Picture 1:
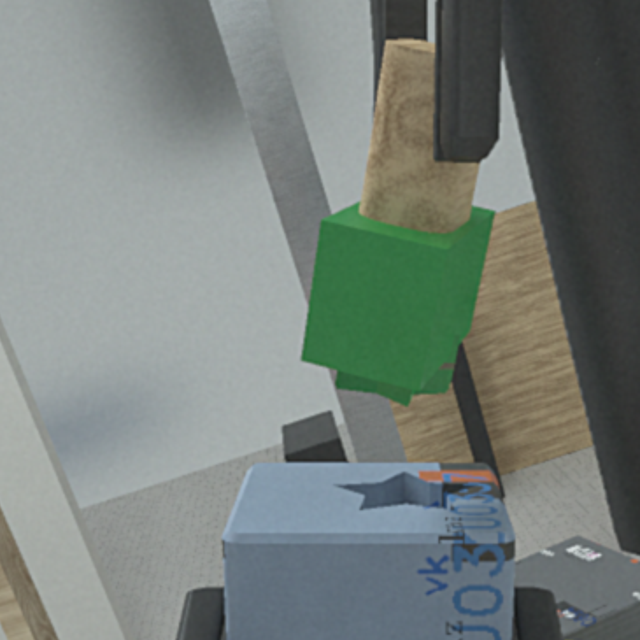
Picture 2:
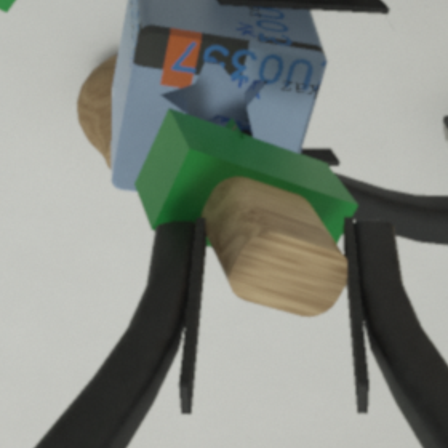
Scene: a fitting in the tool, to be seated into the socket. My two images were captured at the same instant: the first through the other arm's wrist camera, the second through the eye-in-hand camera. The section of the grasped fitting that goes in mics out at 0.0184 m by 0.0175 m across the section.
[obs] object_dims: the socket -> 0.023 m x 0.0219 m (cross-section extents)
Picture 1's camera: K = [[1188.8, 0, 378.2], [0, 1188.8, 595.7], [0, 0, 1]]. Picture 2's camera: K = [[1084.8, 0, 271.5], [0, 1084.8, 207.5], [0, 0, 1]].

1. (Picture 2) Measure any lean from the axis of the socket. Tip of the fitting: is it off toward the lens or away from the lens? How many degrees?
Away from the lens, 7.1°
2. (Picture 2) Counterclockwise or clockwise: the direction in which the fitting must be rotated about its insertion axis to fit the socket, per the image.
counterclockwise
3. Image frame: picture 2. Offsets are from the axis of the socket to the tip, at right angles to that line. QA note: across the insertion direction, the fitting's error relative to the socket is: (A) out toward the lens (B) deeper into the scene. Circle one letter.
B
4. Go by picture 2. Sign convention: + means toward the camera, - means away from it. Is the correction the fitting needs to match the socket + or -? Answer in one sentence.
The correction is +.
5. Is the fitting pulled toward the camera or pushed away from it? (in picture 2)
pushed
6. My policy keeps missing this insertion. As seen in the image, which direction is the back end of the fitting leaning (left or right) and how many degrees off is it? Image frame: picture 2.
Right, 9.9 degrees
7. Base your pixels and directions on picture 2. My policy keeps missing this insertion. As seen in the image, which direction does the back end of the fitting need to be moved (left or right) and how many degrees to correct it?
Left, 9.9 degrees
